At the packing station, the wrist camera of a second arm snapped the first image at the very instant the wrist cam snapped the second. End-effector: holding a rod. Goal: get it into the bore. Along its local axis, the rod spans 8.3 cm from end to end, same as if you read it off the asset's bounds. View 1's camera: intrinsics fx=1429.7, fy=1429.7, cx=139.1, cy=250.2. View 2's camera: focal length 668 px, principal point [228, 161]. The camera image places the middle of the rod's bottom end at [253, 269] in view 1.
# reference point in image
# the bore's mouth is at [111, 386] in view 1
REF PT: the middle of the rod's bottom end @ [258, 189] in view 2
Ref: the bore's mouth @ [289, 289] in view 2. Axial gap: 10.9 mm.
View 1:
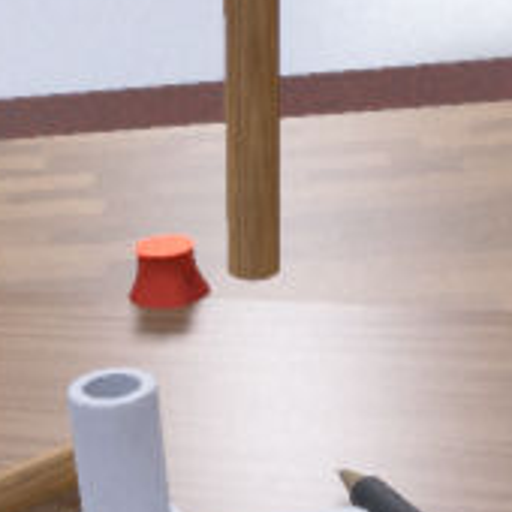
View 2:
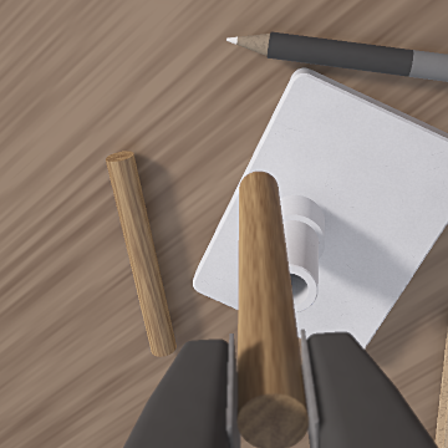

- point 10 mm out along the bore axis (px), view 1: [105, 335]
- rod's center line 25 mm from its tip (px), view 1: [252, 149]
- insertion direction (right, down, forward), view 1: [0.10, 0.94, 0.33]
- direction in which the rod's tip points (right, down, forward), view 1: [0.04, 0.91, 0.42]
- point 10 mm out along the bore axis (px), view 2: [287, 309]
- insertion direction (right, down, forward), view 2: [0.13, -0.37, 0.92]
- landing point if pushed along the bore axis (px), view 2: [262, 172]
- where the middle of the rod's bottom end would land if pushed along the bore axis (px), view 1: [257, 321]

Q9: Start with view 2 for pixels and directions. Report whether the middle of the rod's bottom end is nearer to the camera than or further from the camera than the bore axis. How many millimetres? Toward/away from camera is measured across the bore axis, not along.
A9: 35.3 mm nearer

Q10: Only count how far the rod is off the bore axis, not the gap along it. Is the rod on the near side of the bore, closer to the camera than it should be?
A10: Yes

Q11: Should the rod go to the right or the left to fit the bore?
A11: It should go to the right.

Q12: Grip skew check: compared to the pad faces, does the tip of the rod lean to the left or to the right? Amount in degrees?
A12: 0.0°

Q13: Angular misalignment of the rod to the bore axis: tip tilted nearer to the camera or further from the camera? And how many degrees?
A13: 1.5° further
